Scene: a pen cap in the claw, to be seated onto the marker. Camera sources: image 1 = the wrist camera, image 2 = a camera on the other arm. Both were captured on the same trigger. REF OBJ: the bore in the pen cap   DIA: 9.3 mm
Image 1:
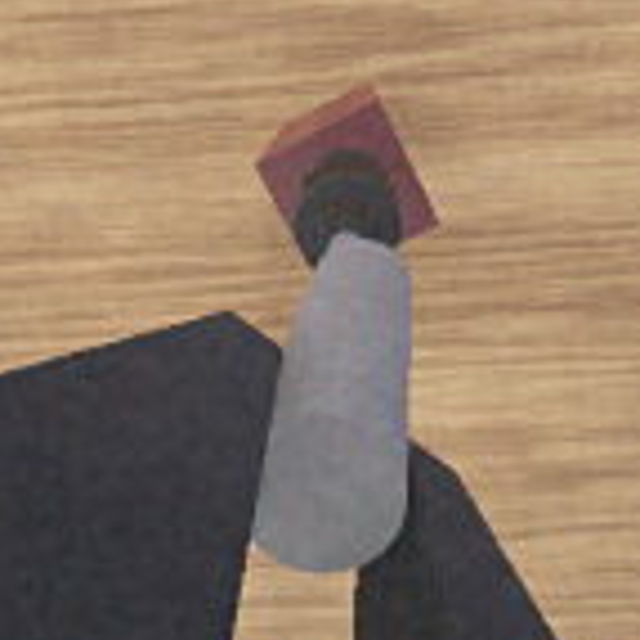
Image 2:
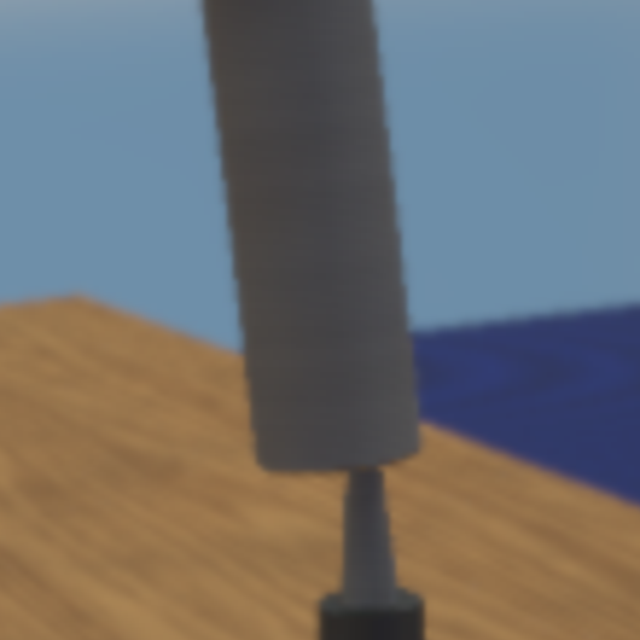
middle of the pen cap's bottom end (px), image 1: (362, 288)
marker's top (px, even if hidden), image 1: (346, 265)
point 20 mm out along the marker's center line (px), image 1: (345, 311)
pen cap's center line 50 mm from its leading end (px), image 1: (320, 491)
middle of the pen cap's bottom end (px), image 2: (338, 459)
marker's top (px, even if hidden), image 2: (363, 464)
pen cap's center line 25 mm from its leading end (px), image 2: (296, 80)
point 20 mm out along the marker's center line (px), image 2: (346, 166)
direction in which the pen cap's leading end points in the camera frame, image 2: [0.13, 0.97, 0.21]
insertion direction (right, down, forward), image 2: [0.08, 0.96, 0.26]
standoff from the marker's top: 1 mm
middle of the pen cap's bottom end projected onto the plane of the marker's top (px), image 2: (339, 473)
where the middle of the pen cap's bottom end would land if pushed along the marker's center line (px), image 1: (362, 286)
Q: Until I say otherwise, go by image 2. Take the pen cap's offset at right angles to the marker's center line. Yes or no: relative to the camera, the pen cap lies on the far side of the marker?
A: No
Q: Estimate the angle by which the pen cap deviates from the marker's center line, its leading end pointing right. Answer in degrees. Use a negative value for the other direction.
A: 3
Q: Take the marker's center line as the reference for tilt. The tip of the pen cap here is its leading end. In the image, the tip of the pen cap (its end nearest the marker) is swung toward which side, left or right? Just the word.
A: right
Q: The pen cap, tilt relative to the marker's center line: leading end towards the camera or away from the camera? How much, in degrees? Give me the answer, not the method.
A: towards, 3°
